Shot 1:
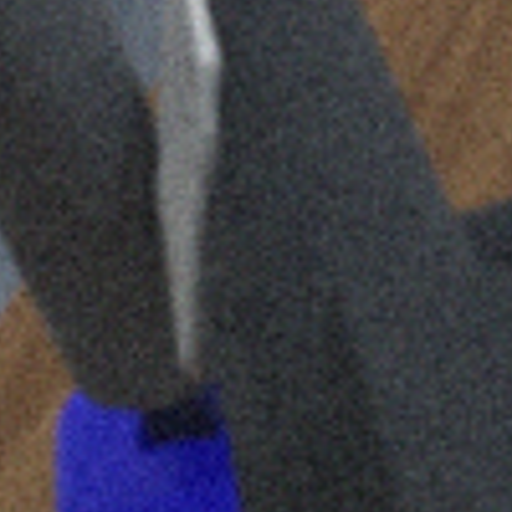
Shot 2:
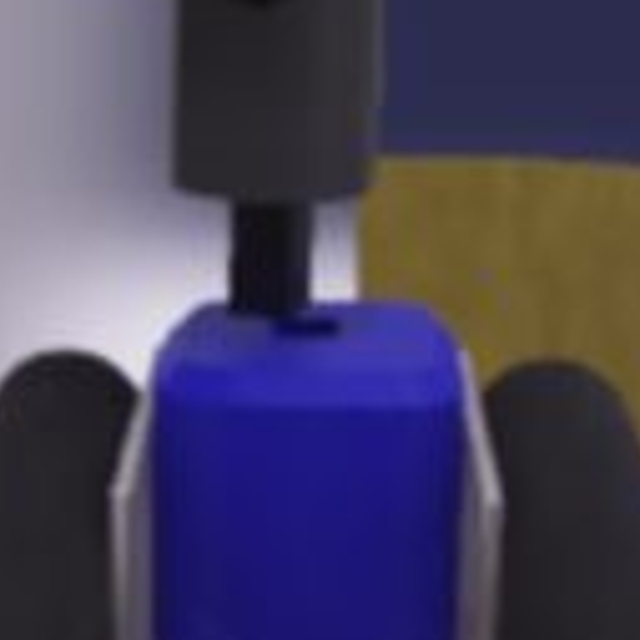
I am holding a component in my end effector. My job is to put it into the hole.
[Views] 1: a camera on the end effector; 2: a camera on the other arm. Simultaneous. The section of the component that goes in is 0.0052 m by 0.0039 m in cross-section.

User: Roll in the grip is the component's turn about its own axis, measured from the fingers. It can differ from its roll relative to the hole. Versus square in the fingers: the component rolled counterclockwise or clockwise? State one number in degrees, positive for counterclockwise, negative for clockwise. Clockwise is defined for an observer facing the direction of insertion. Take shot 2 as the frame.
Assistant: -17

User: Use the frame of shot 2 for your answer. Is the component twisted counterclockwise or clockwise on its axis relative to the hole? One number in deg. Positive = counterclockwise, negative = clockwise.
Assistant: -17

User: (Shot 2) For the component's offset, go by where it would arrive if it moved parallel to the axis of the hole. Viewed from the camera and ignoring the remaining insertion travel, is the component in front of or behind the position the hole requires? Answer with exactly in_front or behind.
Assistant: in_front

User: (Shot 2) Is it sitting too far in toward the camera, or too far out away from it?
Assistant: Too far in toward the camera

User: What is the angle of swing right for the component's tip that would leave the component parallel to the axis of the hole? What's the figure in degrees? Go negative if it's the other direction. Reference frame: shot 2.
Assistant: 1
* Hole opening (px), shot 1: (172,422)
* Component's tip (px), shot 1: (192,423)
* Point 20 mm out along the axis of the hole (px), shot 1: (77,229)
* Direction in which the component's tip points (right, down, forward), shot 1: [0.39, 0.77, 0.50]
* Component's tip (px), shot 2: (269,310)
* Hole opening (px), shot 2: (305,326)
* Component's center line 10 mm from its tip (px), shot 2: (274,148)
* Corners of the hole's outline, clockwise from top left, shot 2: (273,316), (337,317), (338,337), (271,336)
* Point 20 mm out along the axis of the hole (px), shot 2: (310,4)
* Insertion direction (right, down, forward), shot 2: [-0.01, 0.95, 0.30]
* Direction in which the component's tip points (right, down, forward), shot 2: [-0.02, 0.95, 0.31]
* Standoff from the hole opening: 1.5 mm
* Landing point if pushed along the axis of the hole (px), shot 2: (269,333)
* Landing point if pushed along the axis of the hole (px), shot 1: (198,436)

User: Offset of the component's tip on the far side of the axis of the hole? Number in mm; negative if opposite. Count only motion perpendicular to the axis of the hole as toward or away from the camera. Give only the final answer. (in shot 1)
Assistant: -2.6

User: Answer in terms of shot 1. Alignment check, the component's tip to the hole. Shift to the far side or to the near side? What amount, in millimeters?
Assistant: 2.6 mm to the far side

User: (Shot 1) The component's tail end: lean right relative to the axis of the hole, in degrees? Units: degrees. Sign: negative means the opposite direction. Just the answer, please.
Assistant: 1
